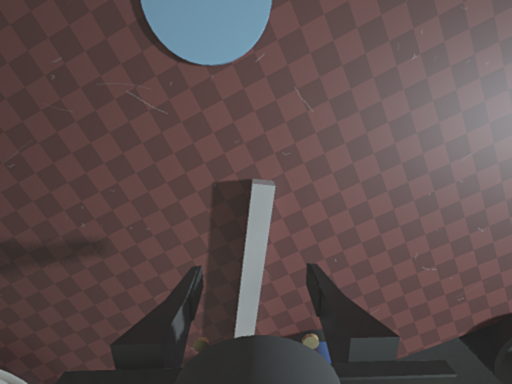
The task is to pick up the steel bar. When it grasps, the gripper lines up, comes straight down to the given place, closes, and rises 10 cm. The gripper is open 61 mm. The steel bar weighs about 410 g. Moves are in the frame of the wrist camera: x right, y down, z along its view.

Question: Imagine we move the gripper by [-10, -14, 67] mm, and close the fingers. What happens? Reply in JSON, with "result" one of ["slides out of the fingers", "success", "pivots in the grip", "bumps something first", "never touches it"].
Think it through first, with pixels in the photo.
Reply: Open fingertips: [207, 233] and [278, 232]
Their height above the table: 7 mm
Way in: clear.
The fingers overlap it by 9 mm from their tips.
Width at the pads: 18 mm
Once gripped, the pads press on it head-on.
Weight: about 410 g
Center of mass: [251, 278], 45 mm horizontally from the middle of where it's gripped
The pads can hold that.
Answer: {"result": "success"}

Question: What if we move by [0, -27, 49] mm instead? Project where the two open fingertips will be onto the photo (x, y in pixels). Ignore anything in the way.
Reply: [216, 220] and [293, 219]

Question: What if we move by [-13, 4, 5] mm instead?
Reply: [184, 279] and [283, 277]

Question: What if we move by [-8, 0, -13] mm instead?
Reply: [183, 284] and [296, 281]

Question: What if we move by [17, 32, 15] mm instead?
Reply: [234, 317] and [327, 315]

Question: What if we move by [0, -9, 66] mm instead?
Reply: [219, 239] and [290, 238]

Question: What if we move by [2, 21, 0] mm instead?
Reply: [205, 311] and [308, 308]

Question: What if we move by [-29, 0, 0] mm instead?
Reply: [154, 276] and [257, 273]
